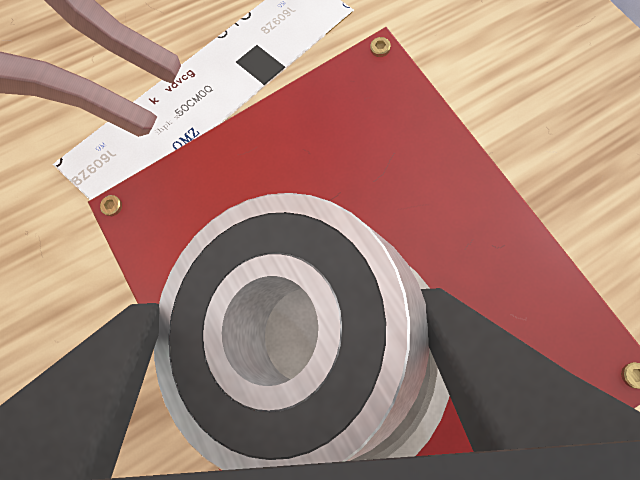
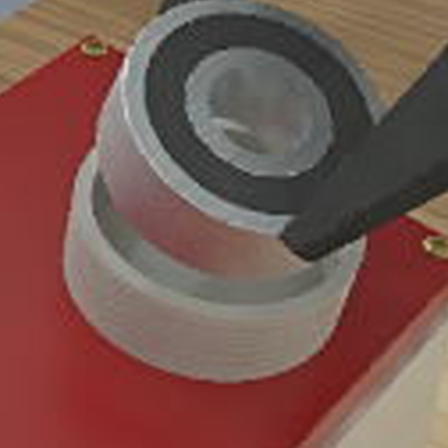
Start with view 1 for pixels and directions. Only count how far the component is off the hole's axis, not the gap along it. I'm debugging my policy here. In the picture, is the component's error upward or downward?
Upward
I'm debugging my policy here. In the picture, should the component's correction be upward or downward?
Downward
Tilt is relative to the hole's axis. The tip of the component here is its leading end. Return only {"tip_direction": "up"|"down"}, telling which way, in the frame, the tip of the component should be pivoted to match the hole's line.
{"tip_direction": "down"}
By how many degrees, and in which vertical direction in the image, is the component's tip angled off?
2.5° up
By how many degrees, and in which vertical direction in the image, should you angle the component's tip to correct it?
2.5° down
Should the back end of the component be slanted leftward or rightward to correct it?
It should be slanted rightward.
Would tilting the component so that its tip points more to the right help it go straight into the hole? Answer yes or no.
no
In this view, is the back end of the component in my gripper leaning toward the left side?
Yes
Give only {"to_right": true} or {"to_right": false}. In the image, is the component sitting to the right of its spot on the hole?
{"to_right": false}
